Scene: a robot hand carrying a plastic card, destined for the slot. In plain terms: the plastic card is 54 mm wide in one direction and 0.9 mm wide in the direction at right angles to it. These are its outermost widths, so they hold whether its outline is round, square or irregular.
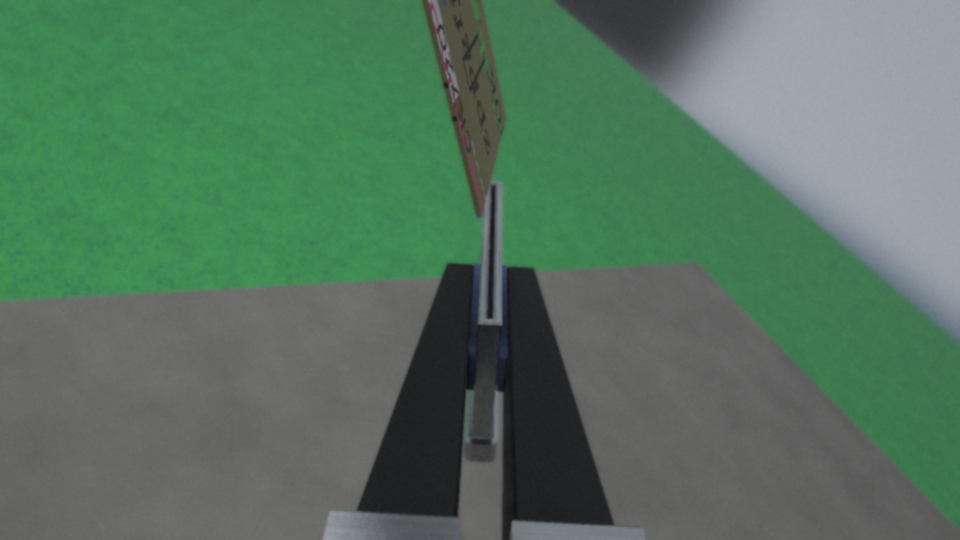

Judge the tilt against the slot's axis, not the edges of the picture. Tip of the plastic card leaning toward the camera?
Yes
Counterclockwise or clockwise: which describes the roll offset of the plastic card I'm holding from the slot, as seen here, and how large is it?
Clockwise, 5°.
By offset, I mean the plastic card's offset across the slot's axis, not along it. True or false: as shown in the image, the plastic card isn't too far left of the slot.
False
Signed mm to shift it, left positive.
-1 mm
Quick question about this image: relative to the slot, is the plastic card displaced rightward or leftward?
It's displaced leftward.
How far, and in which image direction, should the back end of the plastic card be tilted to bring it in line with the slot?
16° to the right
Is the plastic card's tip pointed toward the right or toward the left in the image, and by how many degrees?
Toward the right, 16°
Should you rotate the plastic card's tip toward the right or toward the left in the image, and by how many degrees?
Toward the left, 16°
